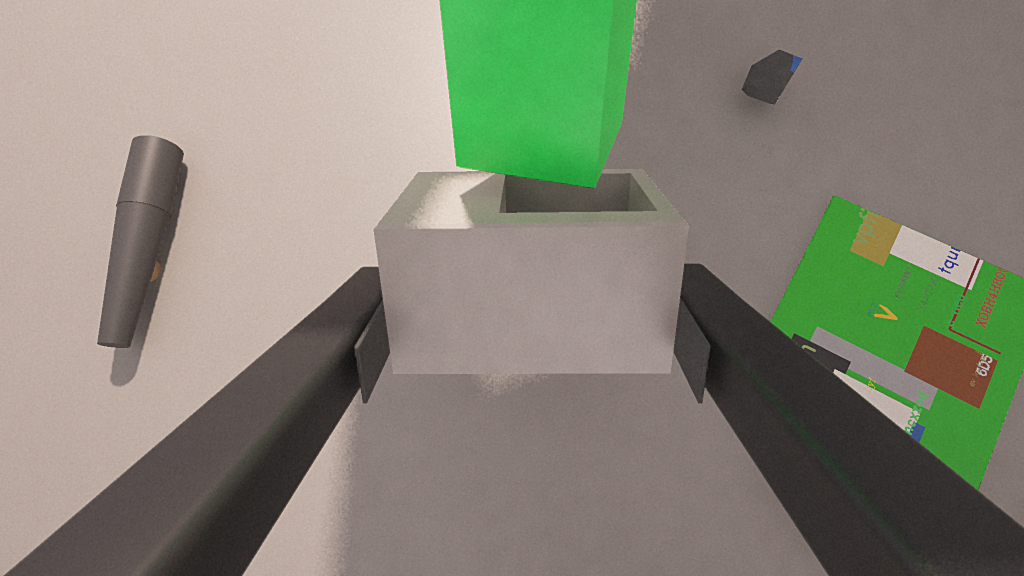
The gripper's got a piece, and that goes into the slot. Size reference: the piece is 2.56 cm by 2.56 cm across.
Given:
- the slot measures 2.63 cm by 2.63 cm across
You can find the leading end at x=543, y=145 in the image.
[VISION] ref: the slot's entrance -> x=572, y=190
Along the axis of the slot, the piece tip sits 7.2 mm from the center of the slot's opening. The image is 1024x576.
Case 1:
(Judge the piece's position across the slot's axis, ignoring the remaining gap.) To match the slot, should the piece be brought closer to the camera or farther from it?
Closer
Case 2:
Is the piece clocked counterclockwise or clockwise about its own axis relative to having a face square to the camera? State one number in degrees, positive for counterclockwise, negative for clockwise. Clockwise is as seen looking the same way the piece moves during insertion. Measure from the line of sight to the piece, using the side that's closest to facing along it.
-16
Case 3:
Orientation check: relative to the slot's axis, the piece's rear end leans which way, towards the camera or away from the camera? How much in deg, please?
towards, 17°
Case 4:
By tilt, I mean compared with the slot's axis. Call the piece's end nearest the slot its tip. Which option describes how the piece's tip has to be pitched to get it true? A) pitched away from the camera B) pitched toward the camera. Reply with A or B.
B
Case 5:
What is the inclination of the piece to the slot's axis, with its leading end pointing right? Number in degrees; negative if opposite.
-1
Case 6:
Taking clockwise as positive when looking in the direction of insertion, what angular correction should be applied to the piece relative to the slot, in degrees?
-17°
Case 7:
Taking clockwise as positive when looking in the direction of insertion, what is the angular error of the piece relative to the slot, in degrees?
17°
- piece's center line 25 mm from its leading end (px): x=546, y=4
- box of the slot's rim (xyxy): [499, 173, 657, 212]
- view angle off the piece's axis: 62°
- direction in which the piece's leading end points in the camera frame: [0.02, 0.74, 0.68]
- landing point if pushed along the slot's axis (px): x=543, y=182
